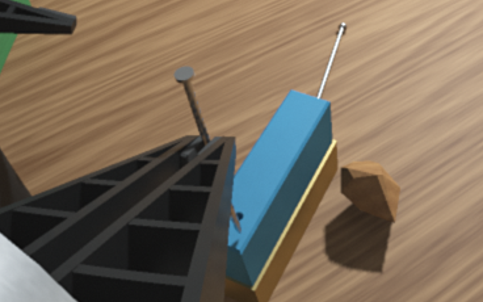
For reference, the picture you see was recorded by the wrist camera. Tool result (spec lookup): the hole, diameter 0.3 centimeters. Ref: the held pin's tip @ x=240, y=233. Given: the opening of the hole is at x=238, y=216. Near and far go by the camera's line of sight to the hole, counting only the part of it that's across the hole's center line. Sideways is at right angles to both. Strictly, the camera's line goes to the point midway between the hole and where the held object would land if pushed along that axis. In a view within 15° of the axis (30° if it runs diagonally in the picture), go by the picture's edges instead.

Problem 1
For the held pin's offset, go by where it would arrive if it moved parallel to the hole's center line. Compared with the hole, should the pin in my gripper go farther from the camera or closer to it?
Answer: It should go farther from the camera.
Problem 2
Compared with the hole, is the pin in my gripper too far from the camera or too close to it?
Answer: It's too close to the camera.
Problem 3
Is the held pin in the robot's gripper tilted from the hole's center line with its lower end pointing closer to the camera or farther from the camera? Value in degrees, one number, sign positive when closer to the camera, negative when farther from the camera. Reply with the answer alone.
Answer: 3
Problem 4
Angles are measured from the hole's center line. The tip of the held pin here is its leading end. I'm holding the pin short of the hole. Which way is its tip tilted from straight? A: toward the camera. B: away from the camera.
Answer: A
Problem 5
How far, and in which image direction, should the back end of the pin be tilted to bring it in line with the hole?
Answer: 2° to the right
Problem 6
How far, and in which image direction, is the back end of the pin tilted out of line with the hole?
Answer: 2° to the left
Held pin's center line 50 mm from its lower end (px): x=200, y=124
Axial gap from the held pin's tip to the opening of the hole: 1.2 mm
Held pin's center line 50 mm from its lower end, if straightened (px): x=207, y=130
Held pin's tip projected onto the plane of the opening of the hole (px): x=240, y=235
